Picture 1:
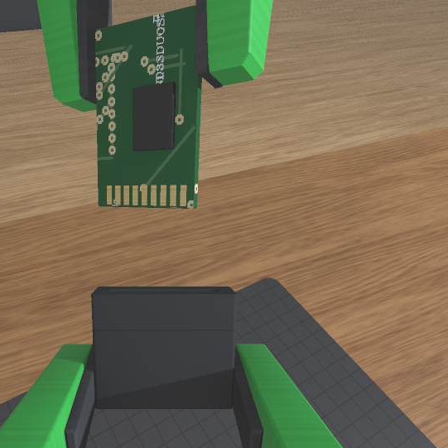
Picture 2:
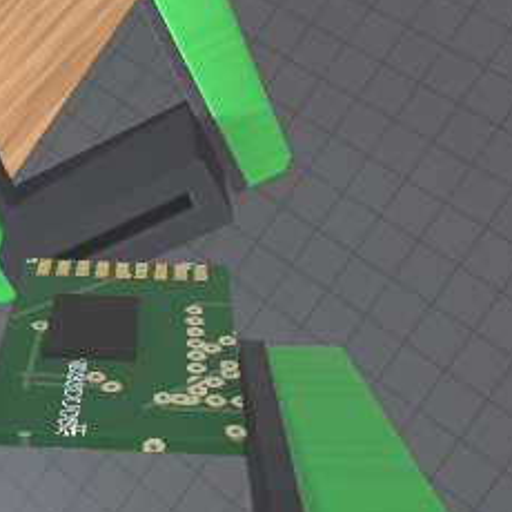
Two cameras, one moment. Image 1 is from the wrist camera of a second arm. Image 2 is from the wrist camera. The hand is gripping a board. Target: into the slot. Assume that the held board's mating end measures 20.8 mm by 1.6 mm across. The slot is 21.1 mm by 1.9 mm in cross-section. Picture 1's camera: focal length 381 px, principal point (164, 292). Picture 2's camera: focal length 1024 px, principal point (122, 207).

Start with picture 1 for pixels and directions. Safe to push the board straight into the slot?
No. Tilt the board's rear end 2 degrees away from the camera, pivoting on its leading end. Roll it 29 degrees counterclockwise, as seen from its rear end. Shift the board 3.7 mm right and 3.0 mm away from the camera. Then push it straight in.
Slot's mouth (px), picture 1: (164, 290)
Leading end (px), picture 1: (144, 207)
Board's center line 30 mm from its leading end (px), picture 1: (146, 27)
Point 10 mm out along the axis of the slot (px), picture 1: (164, 240)
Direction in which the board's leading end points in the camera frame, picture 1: [-0.02, 0.97, 0.22]
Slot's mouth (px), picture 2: (113, 239)
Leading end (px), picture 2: (126, 267)
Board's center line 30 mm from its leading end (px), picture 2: (110, 433)
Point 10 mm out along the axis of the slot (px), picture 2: (111, 277)
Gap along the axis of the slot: 16.4 mm
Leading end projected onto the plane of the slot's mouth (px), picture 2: (127, 206)
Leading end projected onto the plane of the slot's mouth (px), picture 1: (145, 293)
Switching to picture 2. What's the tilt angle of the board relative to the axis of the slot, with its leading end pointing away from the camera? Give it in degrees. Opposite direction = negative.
+1
